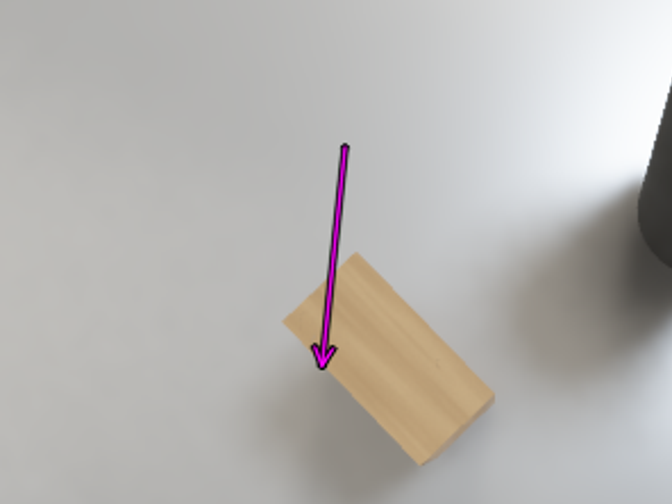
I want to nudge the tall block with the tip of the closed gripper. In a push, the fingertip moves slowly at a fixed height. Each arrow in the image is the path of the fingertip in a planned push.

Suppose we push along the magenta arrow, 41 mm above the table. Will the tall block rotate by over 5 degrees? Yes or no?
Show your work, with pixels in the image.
The push goes from (345, 146) to (322, 365).
In the image, it goes mostly down.
The center of mass is at (402, 367).
The push's line passes left of the center of mass.
Pushing down, left of the center of mass, turns it counterclockwise.
Answer: Yes
